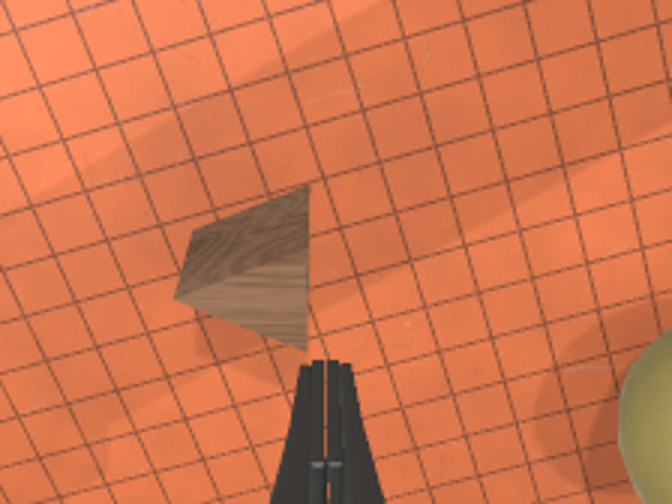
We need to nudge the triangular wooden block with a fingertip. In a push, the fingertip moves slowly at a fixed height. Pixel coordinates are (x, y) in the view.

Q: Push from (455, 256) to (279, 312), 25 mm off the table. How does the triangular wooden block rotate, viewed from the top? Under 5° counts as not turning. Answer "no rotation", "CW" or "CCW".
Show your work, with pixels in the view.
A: In the view, it goes mostly left.
The center of mass is at (266, 263). Projected to the push's height, it's at (265, 273).
The push's line passes below the center of mass.
Pushing left, below the center of mass, turns it clockwise.
Answer: CW
